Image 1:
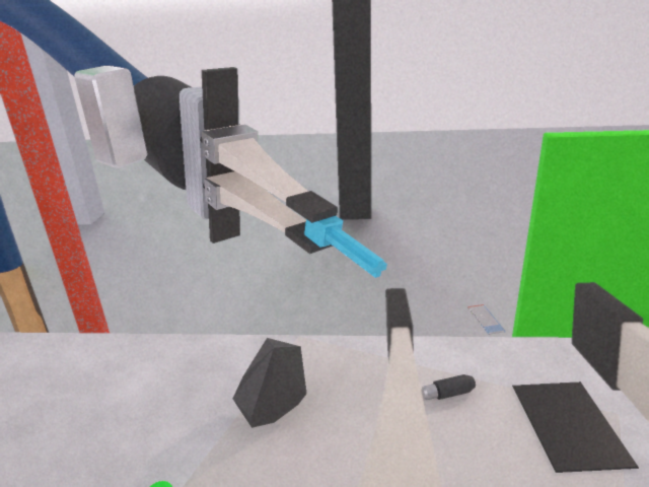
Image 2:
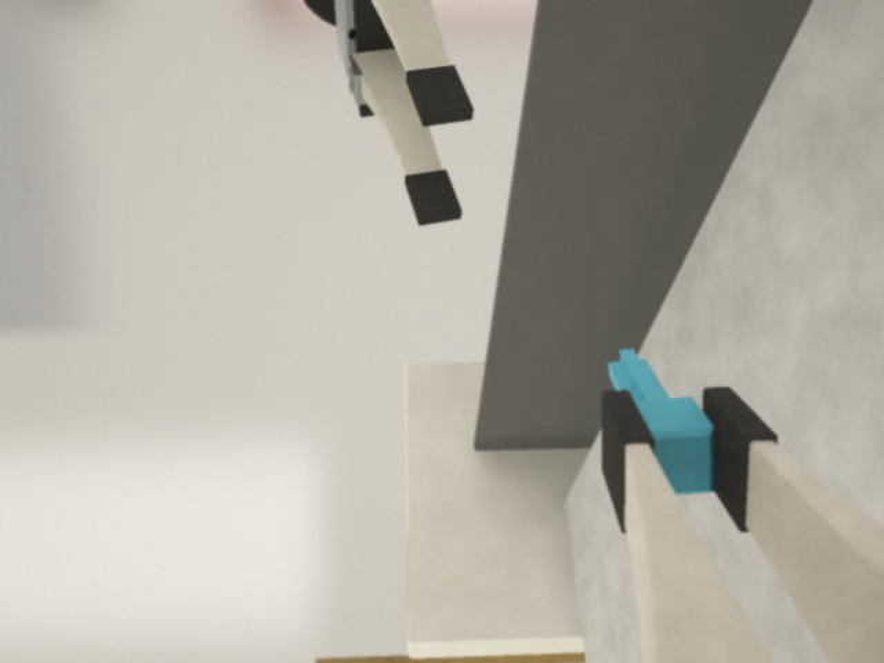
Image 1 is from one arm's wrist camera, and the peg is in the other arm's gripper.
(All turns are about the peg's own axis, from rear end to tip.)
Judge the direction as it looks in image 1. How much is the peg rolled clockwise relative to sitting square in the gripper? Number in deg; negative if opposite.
3
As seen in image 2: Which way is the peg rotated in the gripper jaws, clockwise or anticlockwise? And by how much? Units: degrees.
3 deg anticlockwise
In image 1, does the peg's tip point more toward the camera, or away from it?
toward
